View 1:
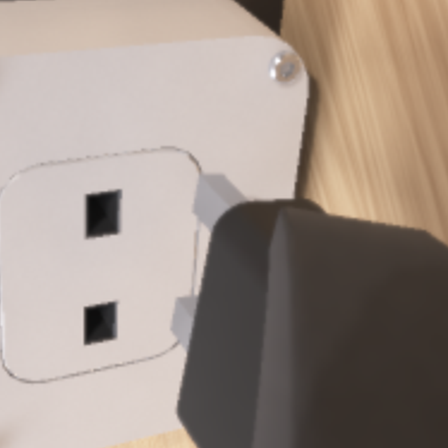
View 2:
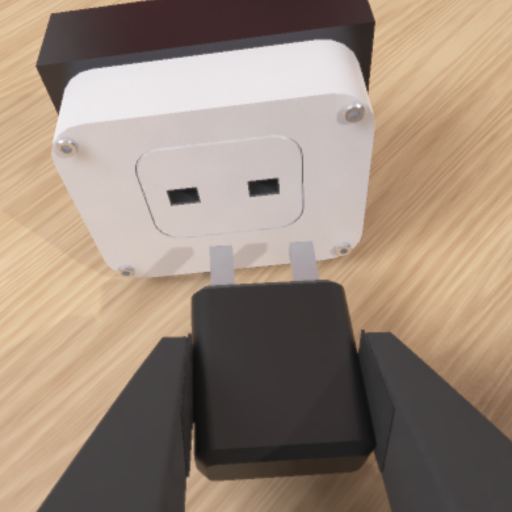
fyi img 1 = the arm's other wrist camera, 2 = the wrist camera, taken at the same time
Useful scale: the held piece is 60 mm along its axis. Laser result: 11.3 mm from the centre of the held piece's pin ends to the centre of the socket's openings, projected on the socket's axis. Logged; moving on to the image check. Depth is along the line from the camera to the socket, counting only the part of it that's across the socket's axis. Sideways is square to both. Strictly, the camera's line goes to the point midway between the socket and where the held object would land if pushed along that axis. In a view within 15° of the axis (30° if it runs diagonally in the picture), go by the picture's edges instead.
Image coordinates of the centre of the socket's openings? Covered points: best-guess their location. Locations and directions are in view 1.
(101, 270)

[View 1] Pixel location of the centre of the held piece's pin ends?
(194, 252)

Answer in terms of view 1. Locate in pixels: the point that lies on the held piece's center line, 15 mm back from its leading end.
(236, 304)

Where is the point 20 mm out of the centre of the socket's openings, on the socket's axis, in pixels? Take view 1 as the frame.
(144, 342)

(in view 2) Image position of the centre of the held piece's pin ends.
(260, 246)

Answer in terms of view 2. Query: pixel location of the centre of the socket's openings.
(223, 192)

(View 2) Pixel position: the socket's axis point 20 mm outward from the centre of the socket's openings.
(225, 249)

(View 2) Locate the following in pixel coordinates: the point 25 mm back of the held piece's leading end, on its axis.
(269, 325)

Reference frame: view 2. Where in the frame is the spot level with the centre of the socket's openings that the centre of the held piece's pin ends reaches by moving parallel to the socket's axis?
(258, 216)

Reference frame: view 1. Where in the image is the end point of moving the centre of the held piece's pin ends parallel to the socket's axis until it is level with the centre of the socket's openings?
(167, 217)

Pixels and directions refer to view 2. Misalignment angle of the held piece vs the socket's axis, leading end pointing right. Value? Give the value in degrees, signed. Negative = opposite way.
-1

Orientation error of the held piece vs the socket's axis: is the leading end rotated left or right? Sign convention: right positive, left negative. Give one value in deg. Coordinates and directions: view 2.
-1

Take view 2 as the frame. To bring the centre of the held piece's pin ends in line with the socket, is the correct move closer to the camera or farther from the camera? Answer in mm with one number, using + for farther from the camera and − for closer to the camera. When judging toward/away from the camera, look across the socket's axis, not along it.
-11

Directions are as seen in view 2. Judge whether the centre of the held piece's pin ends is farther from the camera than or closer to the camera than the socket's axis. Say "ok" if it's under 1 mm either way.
farther

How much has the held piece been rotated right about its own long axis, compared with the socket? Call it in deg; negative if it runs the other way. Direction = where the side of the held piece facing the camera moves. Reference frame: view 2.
+7

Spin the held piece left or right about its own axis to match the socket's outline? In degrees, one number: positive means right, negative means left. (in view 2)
-7

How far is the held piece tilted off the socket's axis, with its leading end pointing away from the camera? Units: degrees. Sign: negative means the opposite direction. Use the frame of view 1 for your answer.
0
